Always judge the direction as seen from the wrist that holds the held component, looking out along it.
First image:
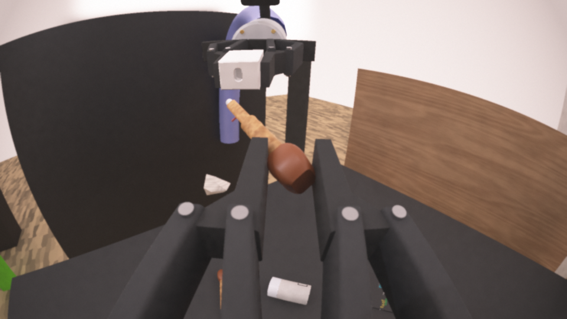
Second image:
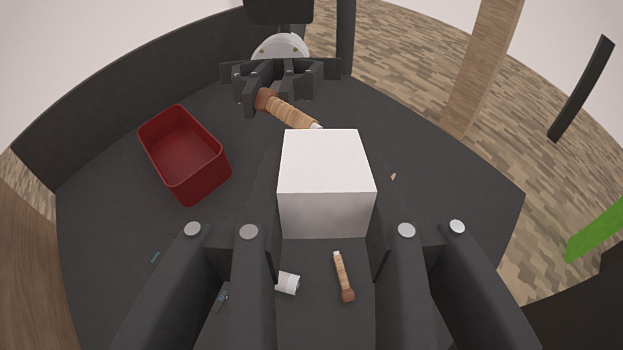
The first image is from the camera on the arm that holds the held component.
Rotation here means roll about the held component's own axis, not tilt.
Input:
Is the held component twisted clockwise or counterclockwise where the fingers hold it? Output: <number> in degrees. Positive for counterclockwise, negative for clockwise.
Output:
30

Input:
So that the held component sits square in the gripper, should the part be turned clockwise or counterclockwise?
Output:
clockwise
